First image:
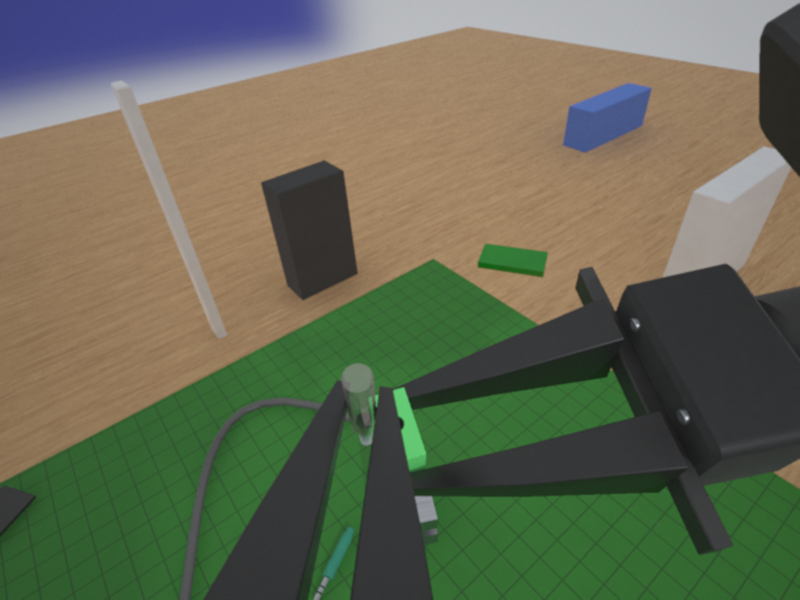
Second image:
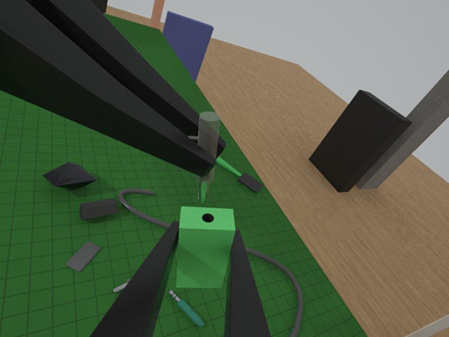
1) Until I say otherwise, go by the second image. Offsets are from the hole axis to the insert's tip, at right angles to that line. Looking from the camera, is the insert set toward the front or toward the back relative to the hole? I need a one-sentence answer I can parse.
It is set toward the back.
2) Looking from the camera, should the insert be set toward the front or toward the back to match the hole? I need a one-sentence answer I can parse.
It should be set toward the front.
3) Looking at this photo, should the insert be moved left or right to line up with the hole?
It should be moved right.
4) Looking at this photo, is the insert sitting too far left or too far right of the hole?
It's sitting too far left.
